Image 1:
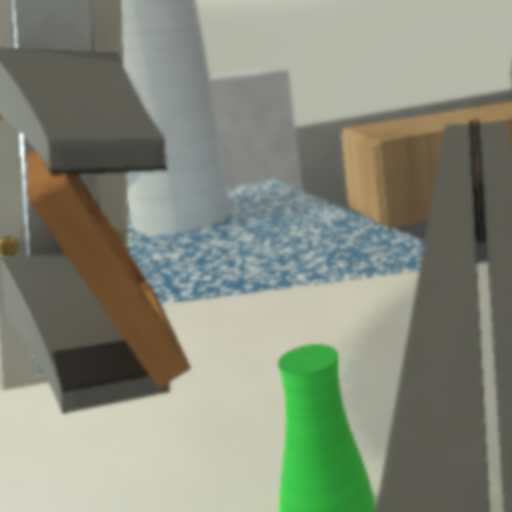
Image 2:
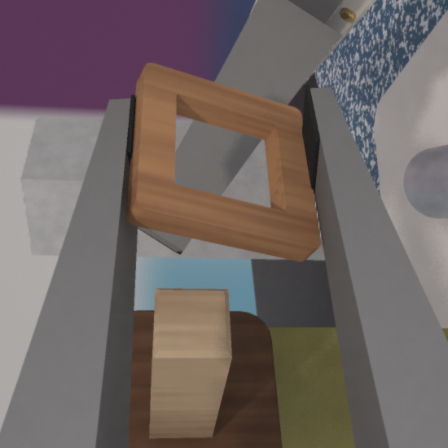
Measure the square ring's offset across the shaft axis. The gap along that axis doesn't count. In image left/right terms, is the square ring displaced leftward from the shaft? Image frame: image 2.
No
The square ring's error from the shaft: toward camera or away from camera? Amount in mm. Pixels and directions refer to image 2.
Away from camera, 8.0 mm.
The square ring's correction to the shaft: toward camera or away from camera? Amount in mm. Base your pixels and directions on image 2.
Toward camera, 8.0 mm.
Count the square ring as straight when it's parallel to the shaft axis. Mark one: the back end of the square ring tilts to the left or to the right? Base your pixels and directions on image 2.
right
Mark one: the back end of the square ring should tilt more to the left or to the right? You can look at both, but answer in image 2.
left
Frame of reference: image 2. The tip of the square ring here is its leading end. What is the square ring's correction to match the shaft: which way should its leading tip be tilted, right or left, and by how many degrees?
Right, 19.0 degrees
